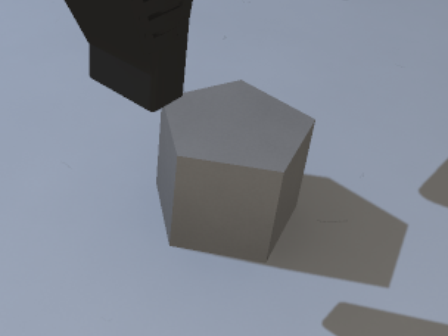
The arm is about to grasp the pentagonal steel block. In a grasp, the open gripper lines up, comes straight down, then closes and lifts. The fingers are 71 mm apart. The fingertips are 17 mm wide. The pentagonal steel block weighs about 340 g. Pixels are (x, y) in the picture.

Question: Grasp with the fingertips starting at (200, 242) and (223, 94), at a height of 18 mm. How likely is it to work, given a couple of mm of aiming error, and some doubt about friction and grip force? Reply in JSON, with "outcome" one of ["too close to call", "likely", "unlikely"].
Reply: {"outcome": "likely"}
